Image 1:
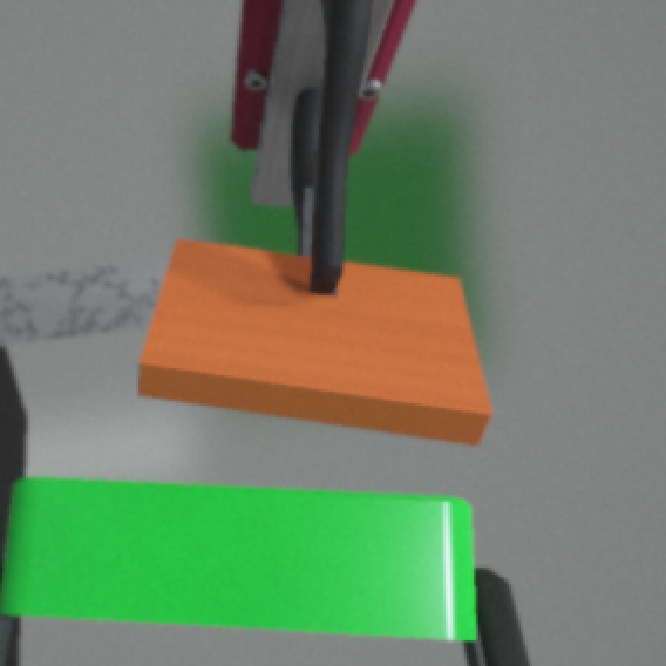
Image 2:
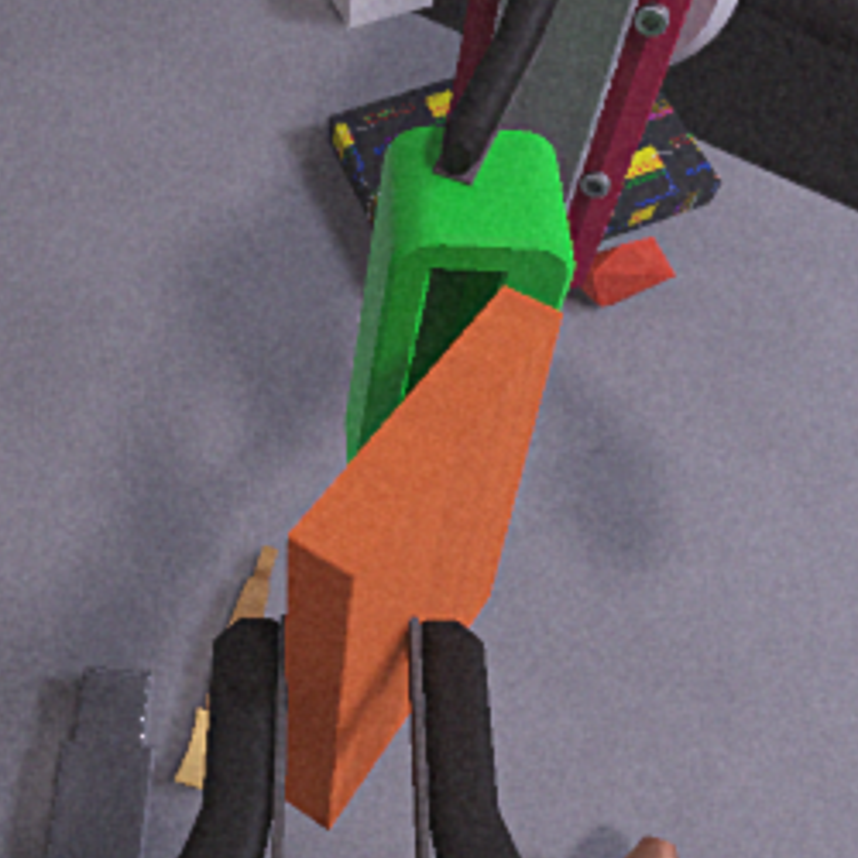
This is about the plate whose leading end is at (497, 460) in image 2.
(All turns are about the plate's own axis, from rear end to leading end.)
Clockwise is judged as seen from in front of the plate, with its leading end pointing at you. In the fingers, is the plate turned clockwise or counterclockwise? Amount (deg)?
1.6° counterclockwise
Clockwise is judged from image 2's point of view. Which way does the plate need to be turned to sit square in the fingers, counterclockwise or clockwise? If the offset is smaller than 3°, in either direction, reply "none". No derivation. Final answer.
none
